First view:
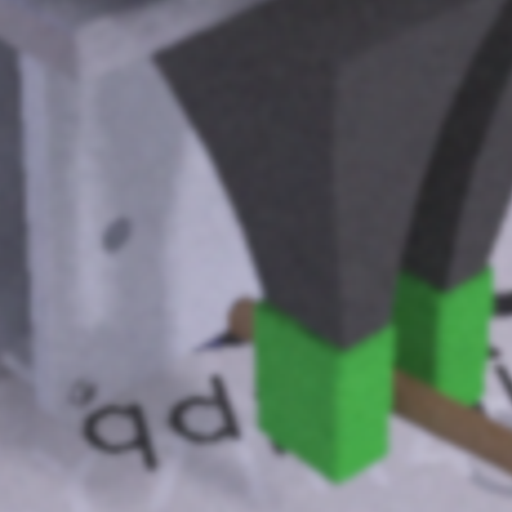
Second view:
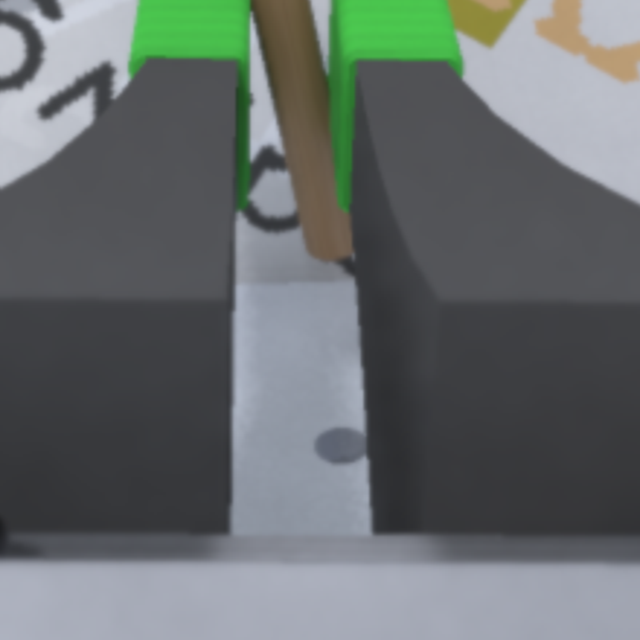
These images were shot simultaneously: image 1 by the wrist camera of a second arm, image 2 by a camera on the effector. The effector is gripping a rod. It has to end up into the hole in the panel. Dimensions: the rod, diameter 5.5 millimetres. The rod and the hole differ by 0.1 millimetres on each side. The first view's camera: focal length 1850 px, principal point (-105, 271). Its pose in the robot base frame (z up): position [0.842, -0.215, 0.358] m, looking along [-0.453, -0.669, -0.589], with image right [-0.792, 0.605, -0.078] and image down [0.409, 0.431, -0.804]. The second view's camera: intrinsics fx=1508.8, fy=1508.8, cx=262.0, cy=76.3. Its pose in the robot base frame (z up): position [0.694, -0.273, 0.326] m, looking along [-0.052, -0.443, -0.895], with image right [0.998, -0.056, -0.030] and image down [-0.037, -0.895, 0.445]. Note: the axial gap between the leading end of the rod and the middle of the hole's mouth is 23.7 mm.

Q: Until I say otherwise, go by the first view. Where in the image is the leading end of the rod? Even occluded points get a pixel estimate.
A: (234, 311)

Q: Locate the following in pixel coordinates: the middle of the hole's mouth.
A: (116, 235)

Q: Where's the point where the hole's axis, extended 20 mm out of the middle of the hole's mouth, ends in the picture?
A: (216, 295)

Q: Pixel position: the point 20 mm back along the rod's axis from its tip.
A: (361, 375)

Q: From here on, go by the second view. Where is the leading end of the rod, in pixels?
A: (335, 250)

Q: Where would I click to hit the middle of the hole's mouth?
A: (341, 445)

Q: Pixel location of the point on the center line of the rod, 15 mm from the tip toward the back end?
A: (304, 113)

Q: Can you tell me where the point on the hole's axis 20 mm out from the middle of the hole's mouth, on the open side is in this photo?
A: (335, 285)

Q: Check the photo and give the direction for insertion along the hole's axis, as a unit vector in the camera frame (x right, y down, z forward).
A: [0.06, 0.89, 0.44]

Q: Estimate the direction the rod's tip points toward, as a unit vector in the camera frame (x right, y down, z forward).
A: [0.21, 0.90, 0.38]

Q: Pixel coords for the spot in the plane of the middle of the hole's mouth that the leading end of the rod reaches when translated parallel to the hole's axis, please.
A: (343, 441)

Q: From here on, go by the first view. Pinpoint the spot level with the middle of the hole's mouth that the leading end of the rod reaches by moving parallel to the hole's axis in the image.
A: (115, 238)

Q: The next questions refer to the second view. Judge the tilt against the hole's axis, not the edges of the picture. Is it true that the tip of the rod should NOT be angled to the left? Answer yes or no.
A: no

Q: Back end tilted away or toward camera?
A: away

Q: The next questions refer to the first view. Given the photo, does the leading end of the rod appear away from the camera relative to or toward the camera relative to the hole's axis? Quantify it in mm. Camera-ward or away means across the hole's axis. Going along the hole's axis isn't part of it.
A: 0.3 mm away
